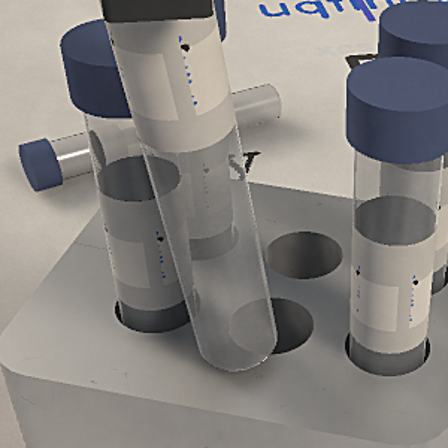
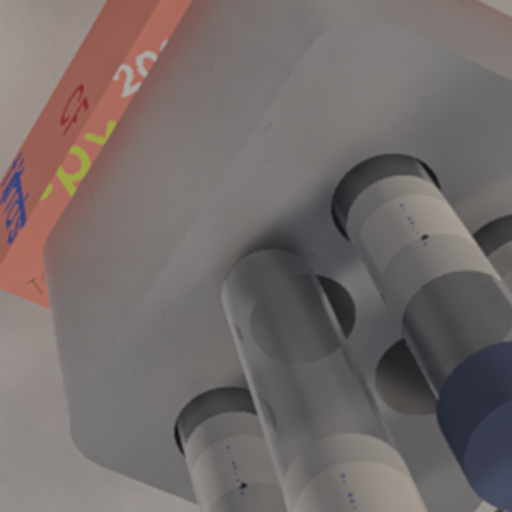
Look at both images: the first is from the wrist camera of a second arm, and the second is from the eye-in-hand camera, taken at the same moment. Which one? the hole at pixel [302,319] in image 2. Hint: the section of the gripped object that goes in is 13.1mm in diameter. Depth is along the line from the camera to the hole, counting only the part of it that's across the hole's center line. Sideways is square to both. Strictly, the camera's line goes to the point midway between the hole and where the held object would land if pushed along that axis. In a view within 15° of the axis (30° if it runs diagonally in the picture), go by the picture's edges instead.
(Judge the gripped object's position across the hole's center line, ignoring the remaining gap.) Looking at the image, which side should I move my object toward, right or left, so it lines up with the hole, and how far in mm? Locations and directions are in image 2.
Right, 3 mm
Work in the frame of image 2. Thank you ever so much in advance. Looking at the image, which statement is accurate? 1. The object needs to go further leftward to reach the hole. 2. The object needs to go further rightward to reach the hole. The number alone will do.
2
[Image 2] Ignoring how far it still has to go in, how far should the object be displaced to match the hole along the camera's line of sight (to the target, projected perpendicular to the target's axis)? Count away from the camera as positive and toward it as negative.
+8 mm
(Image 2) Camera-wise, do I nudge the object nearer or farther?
farther
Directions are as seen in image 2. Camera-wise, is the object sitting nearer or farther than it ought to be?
nearer
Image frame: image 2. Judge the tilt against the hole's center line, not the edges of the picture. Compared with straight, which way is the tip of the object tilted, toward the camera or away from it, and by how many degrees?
Away from the camera, 7°
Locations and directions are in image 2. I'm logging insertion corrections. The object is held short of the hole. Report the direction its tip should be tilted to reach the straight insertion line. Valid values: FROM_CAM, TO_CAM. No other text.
TO_CAM
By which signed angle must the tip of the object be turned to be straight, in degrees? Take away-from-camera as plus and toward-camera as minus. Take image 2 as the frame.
-7°
